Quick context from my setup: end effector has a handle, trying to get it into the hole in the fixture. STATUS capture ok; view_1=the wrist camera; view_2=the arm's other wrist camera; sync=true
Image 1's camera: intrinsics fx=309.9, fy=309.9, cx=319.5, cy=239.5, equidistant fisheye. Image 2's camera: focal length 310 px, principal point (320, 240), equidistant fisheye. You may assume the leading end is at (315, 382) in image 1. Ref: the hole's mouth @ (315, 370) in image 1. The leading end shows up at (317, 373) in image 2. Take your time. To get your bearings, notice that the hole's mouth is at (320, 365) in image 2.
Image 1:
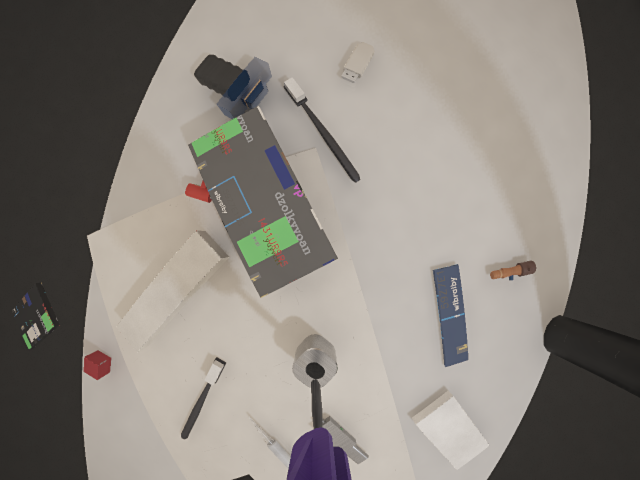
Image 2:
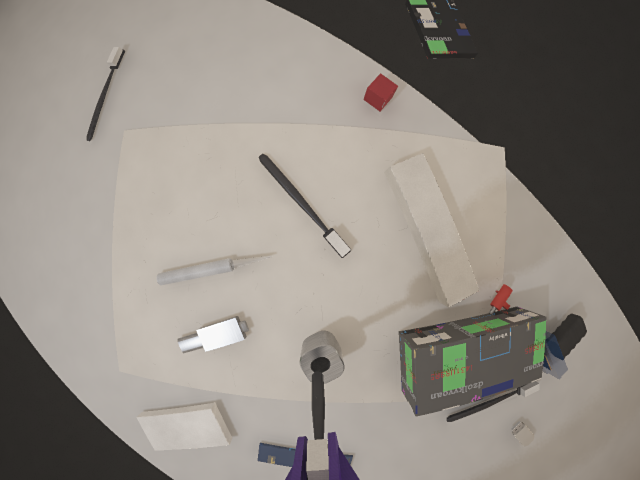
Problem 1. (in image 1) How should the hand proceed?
Roll the handle 23° anticlockwise, as seen from its rear end. Then guide it straight in.
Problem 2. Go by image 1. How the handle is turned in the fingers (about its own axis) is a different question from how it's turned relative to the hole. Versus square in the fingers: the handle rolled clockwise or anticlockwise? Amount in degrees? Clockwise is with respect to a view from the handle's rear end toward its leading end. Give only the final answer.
Clockwise, 5°
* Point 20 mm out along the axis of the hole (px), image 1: (314, 381)
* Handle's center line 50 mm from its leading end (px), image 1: (317, 415)
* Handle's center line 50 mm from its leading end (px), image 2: (318, 410)
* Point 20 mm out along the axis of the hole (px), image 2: (320, 376)
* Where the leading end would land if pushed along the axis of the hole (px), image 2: (317, 364)
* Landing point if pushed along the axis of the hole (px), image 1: (315, 373)
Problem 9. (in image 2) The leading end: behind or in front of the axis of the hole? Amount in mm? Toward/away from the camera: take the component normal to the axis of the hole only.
In front, 0.3 mm
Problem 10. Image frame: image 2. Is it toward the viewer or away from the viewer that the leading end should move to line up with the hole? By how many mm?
Away, 0.3 mm
